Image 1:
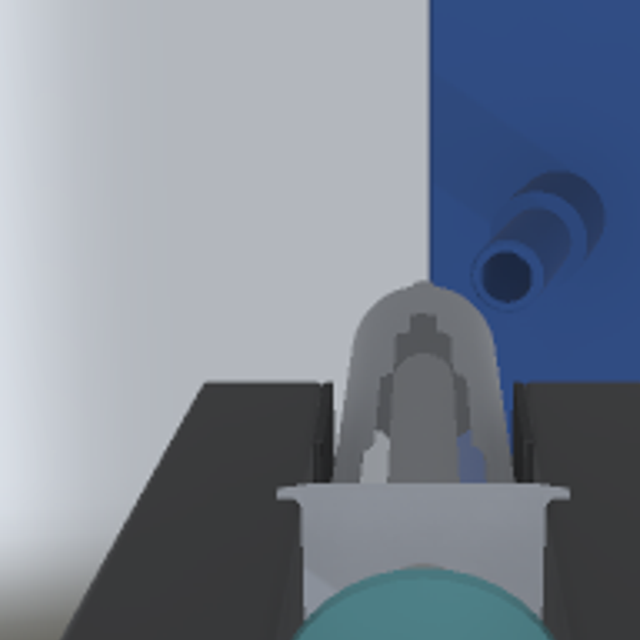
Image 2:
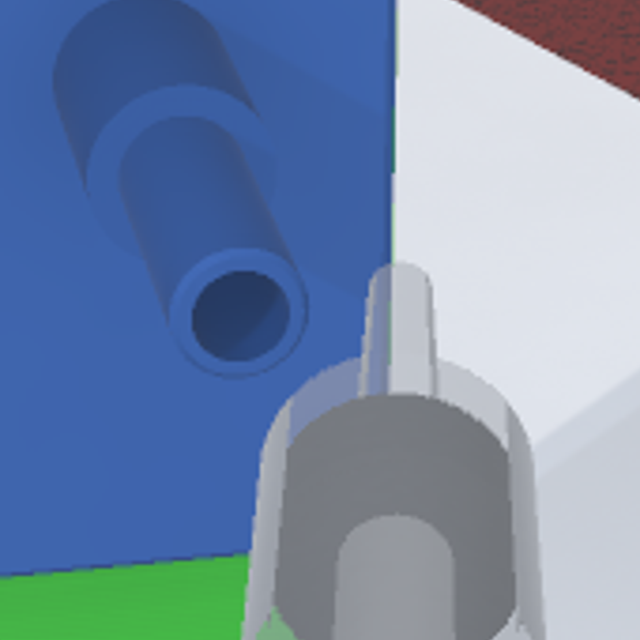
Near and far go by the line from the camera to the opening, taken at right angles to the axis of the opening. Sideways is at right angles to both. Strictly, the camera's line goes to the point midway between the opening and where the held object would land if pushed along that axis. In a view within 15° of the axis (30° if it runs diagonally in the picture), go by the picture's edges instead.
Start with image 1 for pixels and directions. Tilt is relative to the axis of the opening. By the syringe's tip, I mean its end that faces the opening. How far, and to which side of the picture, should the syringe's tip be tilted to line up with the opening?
13° to the right
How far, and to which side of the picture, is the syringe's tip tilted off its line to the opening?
13° to the left
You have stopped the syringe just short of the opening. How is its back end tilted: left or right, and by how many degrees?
Right, 13°
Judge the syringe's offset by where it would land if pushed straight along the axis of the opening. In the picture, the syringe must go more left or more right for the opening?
More right
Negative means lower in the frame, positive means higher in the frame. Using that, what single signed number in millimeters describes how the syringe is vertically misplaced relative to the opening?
-2 mm
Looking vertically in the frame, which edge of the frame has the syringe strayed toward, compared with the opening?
The bottom edge
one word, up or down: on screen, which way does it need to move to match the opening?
up
